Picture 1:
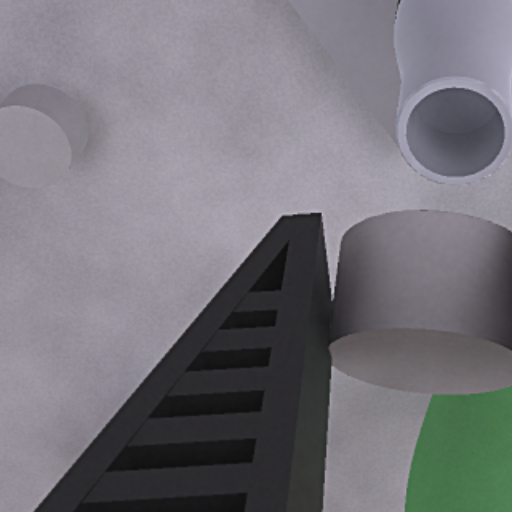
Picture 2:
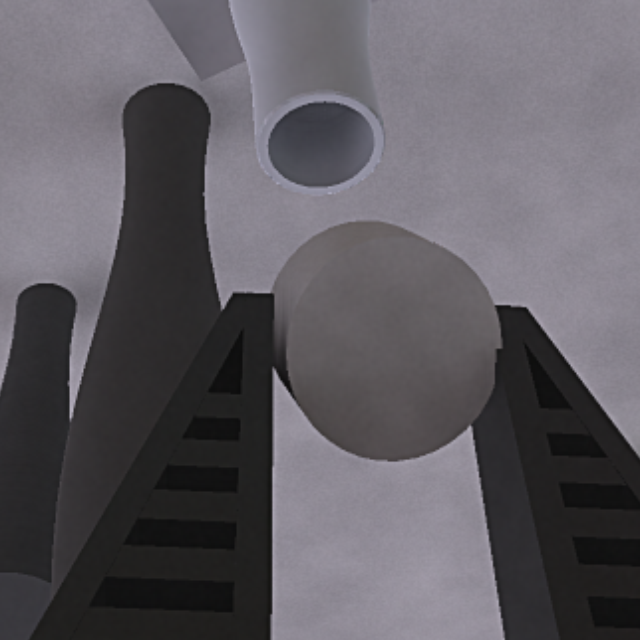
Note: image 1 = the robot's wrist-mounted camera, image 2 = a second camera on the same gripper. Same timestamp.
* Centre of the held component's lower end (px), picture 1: (436, 252)
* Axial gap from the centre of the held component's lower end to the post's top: 3.4 cm
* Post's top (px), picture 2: (321, 145)
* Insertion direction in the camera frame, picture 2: [-0.07, -0.50, 0.86]
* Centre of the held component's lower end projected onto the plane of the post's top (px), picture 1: (441, 133)
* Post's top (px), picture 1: (455, 133)
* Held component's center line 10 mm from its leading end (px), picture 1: (429, 328)
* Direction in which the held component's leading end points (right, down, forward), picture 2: [-0.18, 0.05, 0.98]
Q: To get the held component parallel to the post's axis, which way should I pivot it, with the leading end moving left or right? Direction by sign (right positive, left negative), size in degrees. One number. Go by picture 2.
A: 11.2
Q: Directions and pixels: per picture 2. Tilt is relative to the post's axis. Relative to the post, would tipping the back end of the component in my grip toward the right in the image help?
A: No
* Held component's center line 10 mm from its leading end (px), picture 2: (385, 339)
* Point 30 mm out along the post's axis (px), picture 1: (453, 234)
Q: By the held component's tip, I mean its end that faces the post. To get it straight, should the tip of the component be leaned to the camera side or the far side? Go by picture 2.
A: Lean it 32.0° to the camera side.
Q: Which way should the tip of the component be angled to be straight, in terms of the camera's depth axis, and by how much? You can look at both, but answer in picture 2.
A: Toward the camera, 32.0°
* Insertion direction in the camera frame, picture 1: [0.03, -0.49, 0.87]
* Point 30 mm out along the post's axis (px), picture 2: (343, 295)
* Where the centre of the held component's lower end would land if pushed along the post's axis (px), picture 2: (335, 145)
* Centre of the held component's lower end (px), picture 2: (364, 321)
